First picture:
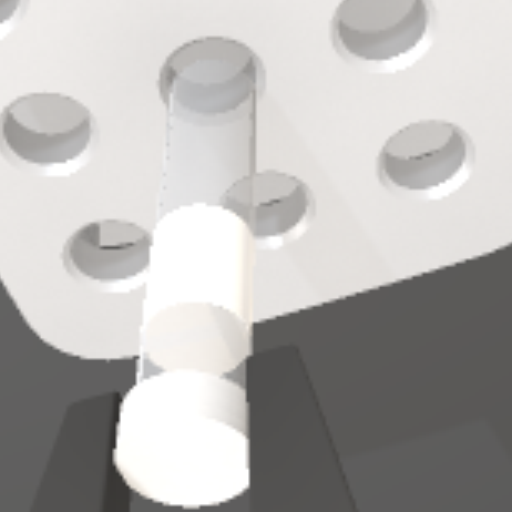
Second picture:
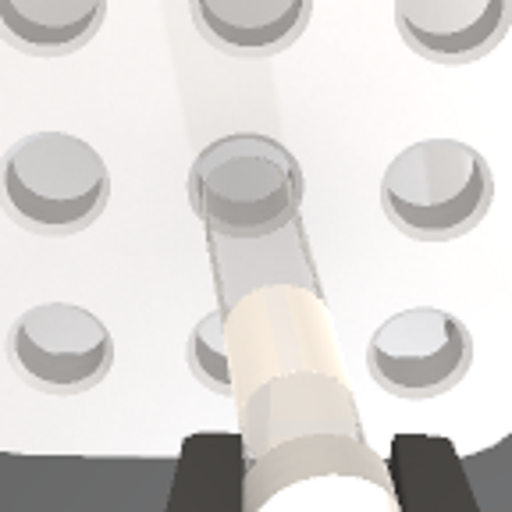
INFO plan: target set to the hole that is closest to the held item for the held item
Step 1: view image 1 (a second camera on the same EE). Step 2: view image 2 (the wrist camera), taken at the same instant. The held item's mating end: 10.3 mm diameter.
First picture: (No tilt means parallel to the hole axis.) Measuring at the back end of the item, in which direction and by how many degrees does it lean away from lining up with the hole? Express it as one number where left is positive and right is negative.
+6°
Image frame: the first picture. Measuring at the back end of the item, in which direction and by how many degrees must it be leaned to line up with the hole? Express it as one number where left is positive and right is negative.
-6°
